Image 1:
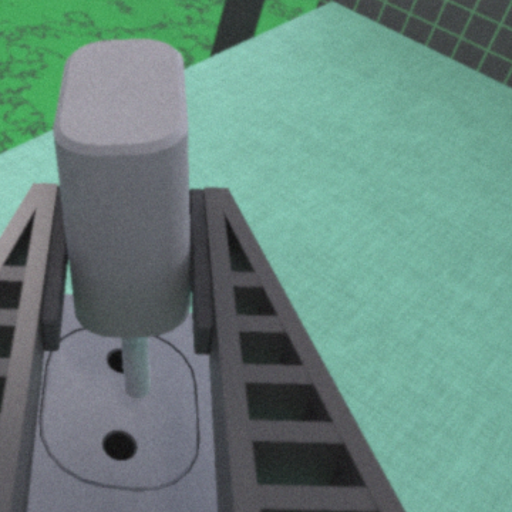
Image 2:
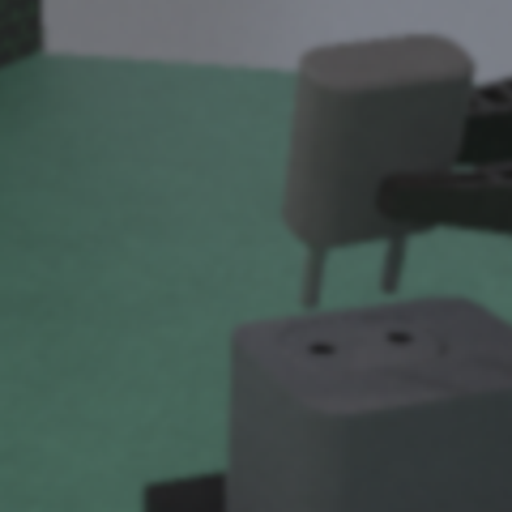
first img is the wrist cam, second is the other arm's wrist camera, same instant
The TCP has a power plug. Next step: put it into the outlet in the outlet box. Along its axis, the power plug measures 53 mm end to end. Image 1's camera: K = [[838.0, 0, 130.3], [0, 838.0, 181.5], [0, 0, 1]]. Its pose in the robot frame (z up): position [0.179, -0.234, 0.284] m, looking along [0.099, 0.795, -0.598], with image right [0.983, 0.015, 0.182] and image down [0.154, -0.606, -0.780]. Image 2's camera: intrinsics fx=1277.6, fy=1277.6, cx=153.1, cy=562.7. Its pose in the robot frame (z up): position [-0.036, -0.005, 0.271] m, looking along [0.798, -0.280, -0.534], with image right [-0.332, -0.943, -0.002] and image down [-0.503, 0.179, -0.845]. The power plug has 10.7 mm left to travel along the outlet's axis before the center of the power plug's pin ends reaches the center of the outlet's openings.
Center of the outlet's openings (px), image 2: (361, 343)
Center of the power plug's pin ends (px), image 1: (138, 349)
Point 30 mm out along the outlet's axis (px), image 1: (153, 285)
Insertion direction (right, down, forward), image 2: [0.00, 0.85, 0.53]
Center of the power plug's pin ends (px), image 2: (348, 297)
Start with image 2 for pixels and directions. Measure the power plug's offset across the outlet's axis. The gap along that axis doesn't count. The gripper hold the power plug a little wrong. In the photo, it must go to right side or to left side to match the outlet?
Right side
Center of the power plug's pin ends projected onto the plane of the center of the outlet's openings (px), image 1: (127, 387)
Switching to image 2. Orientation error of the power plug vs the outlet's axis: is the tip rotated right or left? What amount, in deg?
Left, 4 degrees
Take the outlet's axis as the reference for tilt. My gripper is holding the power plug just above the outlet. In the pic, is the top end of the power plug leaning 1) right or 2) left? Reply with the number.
1
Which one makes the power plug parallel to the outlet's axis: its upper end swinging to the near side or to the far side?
Far side
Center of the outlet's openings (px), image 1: (121, 400)
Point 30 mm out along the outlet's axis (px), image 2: (373, 208)
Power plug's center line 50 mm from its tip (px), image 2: (385, 73)
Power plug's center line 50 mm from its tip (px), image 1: (123, 105)
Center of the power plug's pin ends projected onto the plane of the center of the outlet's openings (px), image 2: (345, 343)
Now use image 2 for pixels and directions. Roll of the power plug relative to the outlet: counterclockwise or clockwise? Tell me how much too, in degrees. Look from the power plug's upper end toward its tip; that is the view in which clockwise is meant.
0 degrees
